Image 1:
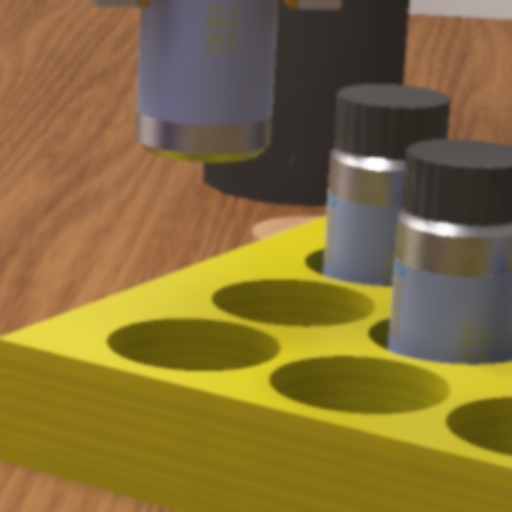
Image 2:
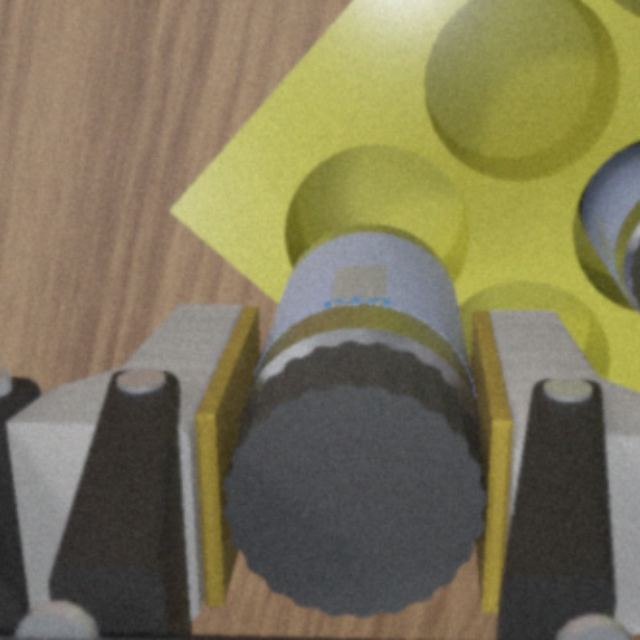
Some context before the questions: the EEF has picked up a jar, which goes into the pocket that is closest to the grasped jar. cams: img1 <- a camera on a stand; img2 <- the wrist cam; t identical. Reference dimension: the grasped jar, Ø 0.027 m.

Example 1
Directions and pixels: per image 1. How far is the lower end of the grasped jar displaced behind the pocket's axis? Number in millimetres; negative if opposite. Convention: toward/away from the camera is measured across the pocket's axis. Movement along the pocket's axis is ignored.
0

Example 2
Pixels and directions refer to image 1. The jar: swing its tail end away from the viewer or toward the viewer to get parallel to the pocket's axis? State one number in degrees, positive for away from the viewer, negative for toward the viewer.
-1

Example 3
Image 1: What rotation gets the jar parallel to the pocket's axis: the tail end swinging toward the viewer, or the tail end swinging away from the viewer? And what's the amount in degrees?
1° toward

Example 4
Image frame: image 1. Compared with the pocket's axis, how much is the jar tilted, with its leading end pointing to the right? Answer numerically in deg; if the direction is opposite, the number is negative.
0
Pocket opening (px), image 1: (193, 343)
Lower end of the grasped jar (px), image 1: (202, 149)
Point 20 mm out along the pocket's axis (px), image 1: (197, 249)
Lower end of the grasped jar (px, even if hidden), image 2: (370, 304)
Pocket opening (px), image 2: (376, 236)
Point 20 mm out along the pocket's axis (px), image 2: (374, 266)
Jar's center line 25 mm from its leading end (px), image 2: (366, 362)
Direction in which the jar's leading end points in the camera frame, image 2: [0.02, -0.31, 0.95]
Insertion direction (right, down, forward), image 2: [0.02, -0.33, 0.94]
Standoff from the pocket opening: 41 mm
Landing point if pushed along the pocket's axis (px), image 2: (377, 236)
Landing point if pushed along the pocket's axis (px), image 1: (193, 343)
